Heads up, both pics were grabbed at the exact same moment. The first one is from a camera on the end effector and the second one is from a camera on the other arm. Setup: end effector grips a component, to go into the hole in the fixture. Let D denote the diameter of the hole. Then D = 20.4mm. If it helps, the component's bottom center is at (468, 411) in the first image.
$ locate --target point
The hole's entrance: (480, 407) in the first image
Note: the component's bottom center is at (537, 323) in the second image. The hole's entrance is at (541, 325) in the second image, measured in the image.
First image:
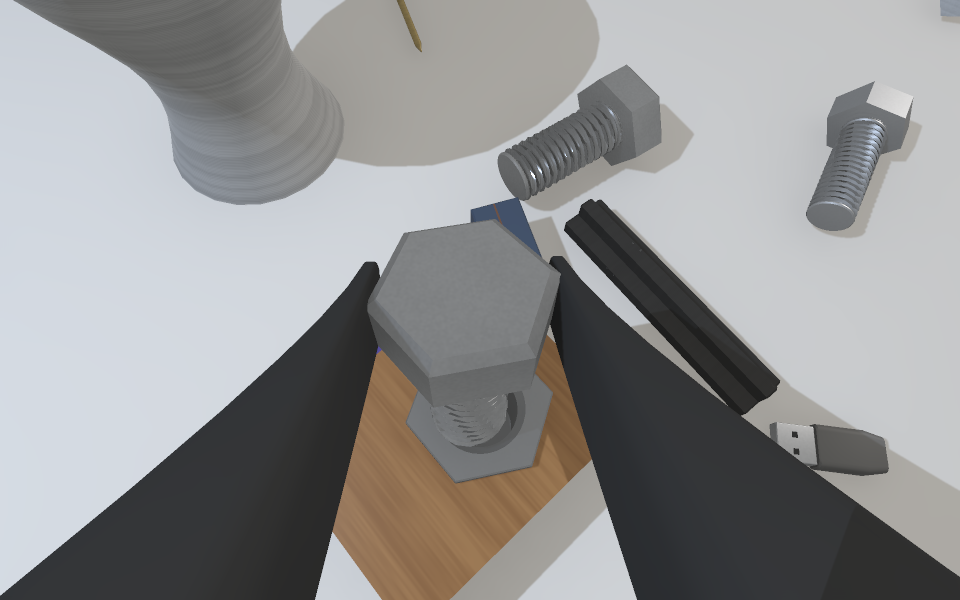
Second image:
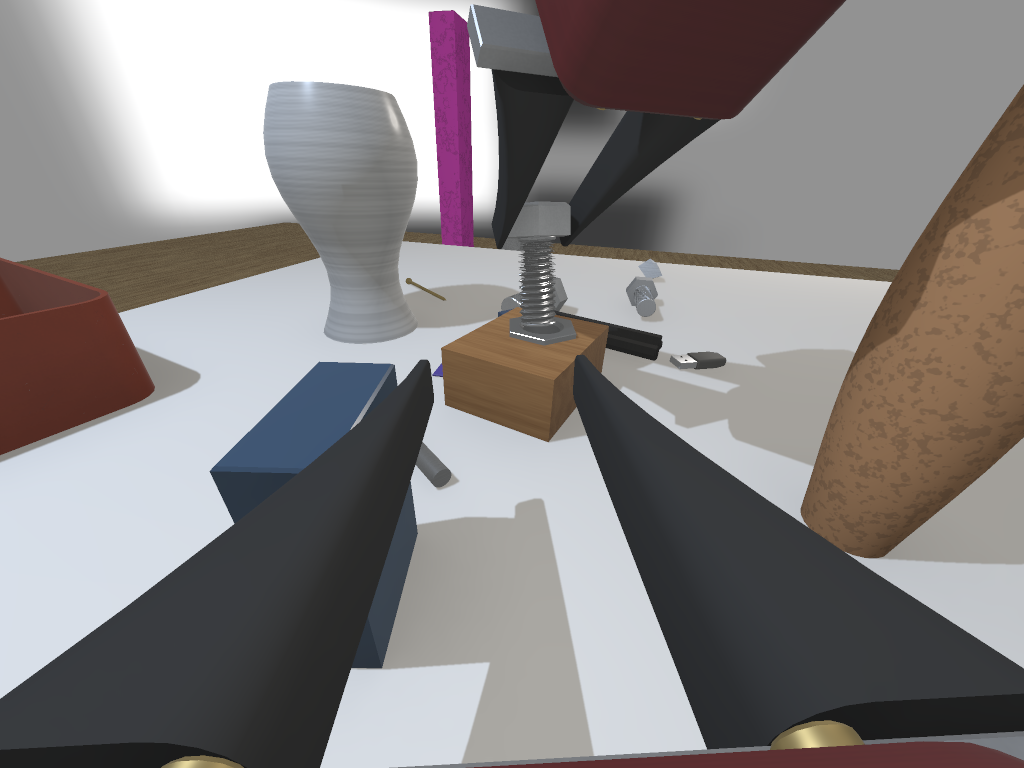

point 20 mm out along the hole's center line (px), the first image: (480, 389)
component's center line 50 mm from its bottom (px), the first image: (465, 309)
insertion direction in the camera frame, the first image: [-0.01, 0.38, 0.92]
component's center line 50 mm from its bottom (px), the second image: (536, 223)
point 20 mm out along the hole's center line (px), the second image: (544, 289)
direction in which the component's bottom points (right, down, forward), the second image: [0.04, 0.94, 0.33]
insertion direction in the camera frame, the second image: [-0.03, 0.87, 0.49]
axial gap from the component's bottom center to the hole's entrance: 1.9 mm
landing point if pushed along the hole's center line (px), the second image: (537, 327)
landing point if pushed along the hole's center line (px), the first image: (469, 412)
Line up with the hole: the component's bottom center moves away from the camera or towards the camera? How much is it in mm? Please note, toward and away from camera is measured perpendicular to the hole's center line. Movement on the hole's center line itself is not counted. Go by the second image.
away, 2.5 mm
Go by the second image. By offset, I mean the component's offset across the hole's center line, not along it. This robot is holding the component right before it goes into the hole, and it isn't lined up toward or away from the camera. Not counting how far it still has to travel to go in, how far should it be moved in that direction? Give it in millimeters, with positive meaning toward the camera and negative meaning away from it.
-2.5 mm
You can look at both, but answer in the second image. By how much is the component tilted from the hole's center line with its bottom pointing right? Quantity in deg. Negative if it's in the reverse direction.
5
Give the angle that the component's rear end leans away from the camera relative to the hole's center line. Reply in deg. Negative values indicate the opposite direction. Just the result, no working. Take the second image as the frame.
10
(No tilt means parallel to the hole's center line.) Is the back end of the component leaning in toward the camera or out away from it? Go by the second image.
away
